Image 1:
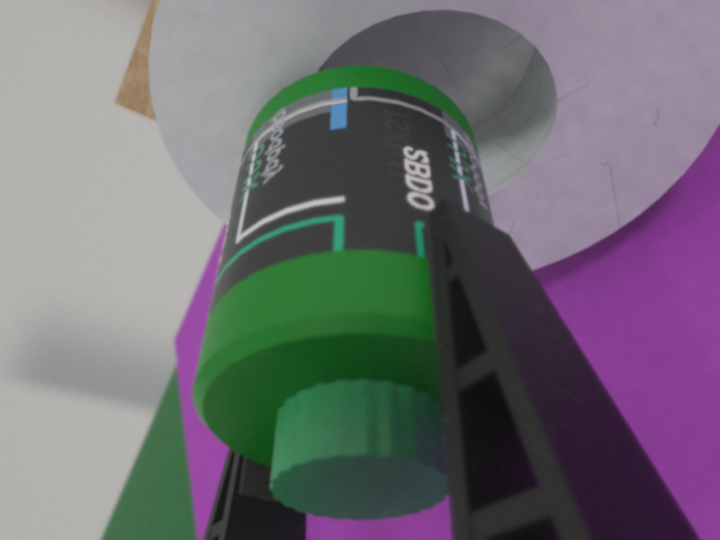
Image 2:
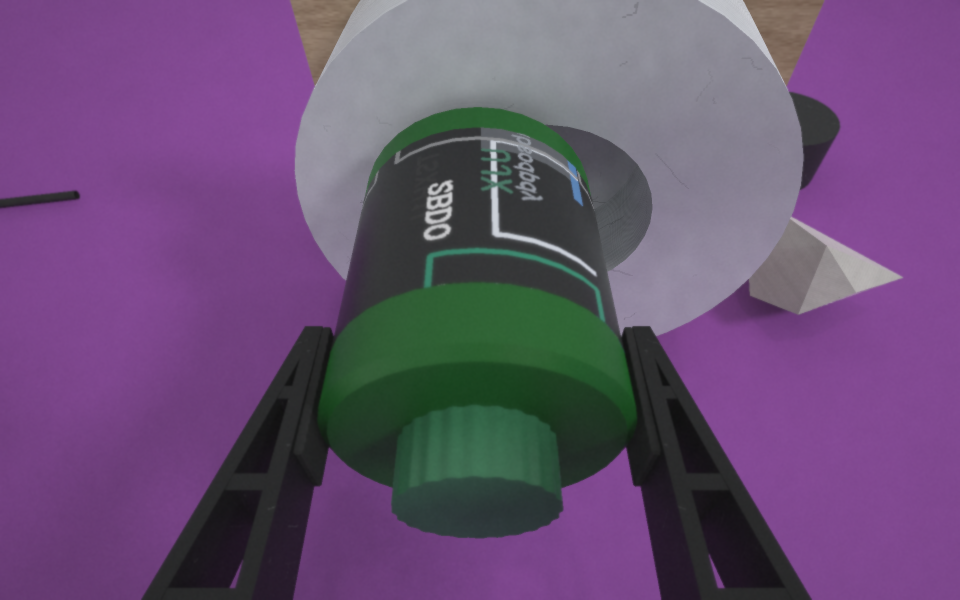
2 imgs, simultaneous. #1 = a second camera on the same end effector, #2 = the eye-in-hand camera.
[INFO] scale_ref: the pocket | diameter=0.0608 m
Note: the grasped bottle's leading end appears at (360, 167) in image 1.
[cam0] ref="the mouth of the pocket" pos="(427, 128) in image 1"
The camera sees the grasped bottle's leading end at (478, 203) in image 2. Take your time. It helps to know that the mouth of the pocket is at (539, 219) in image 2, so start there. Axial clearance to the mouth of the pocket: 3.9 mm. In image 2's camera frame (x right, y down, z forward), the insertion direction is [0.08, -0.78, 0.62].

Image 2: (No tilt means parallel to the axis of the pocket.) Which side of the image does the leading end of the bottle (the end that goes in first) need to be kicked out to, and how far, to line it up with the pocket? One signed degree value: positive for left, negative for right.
-5°
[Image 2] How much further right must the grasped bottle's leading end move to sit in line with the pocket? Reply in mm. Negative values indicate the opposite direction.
17
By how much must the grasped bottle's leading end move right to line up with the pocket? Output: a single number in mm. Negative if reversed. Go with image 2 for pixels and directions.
17
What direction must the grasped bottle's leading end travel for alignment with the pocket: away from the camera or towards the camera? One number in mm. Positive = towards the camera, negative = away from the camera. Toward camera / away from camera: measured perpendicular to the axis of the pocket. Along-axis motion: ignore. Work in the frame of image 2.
-8
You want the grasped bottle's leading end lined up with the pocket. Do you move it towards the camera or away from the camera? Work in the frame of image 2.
away
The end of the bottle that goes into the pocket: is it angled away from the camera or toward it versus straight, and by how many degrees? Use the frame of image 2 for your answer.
Away from the camera, 2°
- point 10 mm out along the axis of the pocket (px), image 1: (430, 157)
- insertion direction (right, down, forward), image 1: [0.01, -0.81, 0.58]
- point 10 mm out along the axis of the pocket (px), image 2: (539, 244)
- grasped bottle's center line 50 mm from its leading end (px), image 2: (477, 358)
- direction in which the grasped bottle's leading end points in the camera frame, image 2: [0.00, -0.76, 0.65]
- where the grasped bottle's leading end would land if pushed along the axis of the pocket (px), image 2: (479, 193)
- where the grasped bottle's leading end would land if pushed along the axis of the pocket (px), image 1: (360, 156)
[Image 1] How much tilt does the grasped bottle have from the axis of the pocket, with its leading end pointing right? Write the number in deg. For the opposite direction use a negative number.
-1
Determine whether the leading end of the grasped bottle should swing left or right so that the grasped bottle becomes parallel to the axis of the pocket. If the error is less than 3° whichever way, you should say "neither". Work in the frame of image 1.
neither
